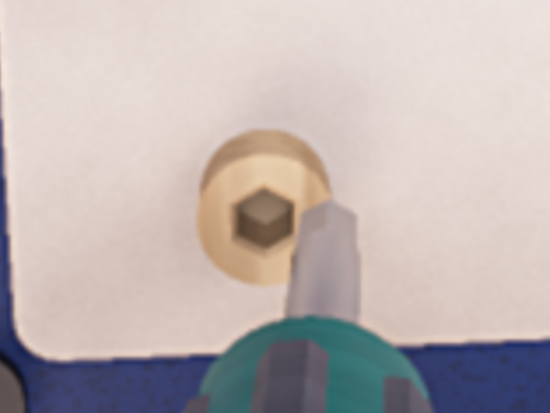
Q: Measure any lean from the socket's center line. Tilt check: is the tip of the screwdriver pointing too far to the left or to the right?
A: right

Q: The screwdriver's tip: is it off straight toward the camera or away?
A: Toward, by 3°.

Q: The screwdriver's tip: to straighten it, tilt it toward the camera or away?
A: Away, by 3°.

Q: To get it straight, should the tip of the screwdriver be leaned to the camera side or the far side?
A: Lean it 3° to the far side.

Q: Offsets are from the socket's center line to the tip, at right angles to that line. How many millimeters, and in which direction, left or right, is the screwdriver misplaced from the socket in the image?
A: 8.9 mm, right

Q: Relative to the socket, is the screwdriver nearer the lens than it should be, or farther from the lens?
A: Nearer
